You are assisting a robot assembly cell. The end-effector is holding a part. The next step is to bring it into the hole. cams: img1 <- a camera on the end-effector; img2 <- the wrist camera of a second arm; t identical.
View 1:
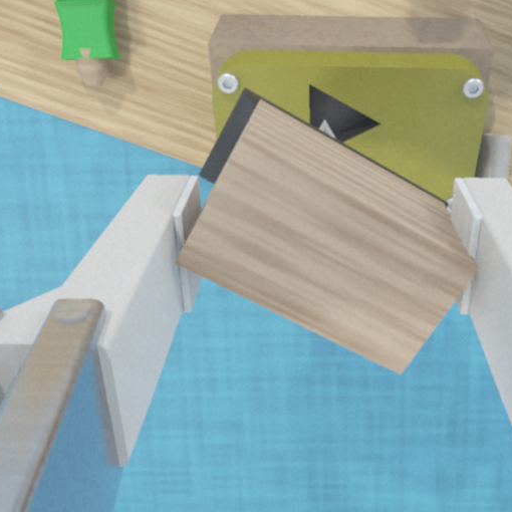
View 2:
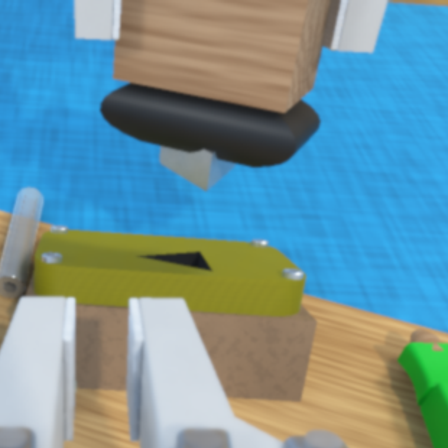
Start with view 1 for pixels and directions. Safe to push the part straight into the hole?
No. Tilt the part's rear end 15° further from the camera, pivoting on its tip. Roll it 29° anticlockwise, as seen from its rear end. Shift the part 2 mm to the right. Then guide it straight in.
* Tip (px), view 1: [324, 168]
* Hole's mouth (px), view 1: [333, 123]
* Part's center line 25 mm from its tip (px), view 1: [325, 199]
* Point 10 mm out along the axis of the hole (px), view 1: [333, 139]
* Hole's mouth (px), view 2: [182, 259]
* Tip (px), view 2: [200, 173]
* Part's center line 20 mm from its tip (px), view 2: [209, 106]
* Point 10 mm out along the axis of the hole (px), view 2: [186, 227]
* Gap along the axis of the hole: 27 mm
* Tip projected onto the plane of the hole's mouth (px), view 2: [189, 259]
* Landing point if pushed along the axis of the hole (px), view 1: [326, 122]
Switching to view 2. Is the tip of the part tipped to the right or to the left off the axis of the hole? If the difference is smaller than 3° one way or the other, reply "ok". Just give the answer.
ok
